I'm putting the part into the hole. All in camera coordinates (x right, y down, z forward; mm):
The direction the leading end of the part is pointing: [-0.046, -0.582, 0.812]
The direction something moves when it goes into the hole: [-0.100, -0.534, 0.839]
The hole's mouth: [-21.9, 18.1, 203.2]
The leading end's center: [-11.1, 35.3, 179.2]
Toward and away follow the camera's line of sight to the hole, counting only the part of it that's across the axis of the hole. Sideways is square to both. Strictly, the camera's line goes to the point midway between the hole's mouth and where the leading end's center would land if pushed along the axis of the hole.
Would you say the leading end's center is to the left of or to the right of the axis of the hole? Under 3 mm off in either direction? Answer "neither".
right

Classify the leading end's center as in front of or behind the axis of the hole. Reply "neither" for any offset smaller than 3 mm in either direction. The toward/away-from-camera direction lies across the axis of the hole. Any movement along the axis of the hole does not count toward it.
neither

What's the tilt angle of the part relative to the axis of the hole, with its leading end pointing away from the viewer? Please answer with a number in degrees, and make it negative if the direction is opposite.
-3

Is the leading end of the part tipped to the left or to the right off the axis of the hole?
right
